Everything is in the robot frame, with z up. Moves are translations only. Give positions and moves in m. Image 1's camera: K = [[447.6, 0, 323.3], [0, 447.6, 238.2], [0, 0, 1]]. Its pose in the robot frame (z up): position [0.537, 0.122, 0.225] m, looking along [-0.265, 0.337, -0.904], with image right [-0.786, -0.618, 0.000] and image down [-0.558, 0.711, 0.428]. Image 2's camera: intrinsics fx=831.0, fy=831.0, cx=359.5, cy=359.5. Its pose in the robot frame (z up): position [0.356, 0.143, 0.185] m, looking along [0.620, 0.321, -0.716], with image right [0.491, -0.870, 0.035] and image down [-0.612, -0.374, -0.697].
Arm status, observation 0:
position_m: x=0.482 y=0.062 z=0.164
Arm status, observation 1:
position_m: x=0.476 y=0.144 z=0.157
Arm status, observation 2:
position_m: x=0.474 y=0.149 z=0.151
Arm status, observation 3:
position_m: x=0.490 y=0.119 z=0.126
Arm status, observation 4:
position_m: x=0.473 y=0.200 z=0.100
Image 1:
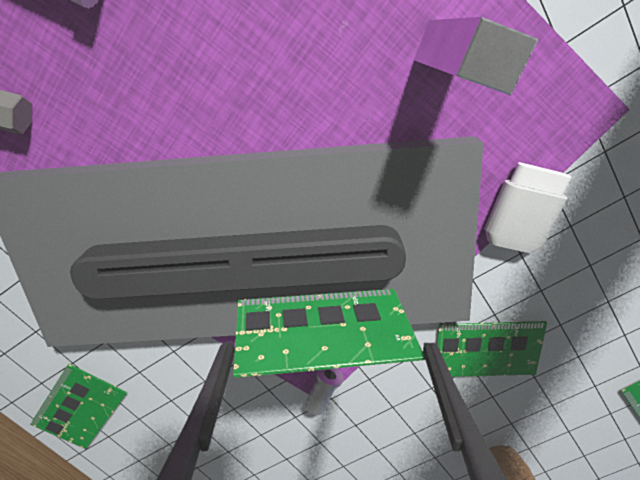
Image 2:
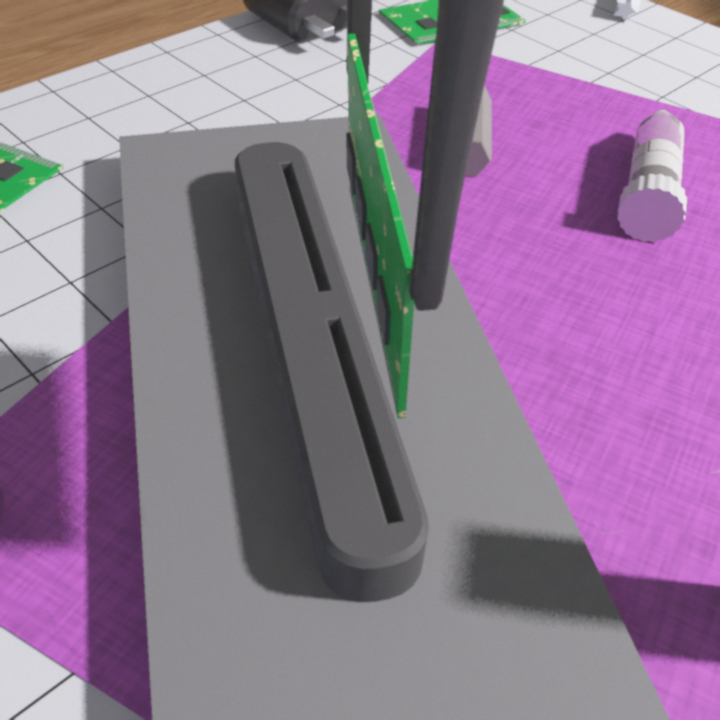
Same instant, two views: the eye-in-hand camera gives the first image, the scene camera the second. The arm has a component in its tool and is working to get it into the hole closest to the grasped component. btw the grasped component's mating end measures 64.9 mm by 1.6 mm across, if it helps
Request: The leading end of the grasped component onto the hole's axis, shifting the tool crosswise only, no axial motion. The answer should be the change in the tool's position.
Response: x=-0.001 y=0.001 z=0.000

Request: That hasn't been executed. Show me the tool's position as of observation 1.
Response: x=0.476 y=0.144 z=0.157
